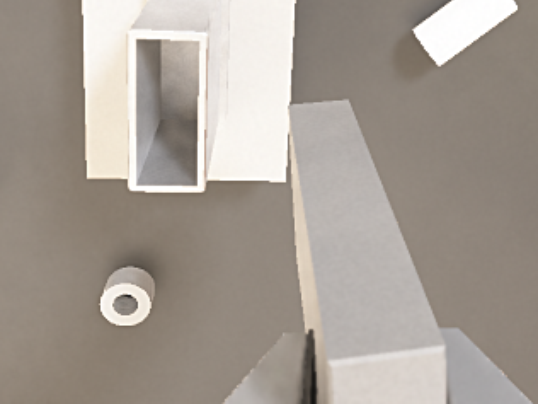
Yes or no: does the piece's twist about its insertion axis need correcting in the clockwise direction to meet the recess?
Yes
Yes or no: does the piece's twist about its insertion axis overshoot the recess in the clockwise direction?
No
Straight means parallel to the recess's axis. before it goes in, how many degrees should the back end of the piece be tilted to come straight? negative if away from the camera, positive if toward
-4°
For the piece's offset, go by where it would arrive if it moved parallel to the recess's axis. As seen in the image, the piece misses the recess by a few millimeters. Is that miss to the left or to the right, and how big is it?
To the right, 36 mm
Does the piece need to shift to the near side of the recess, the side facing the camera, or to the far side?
near
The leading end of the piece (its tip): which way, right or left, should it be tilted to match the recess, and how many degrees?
Right, 2°
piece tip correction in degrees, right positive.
2
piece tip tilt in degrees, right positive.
-2
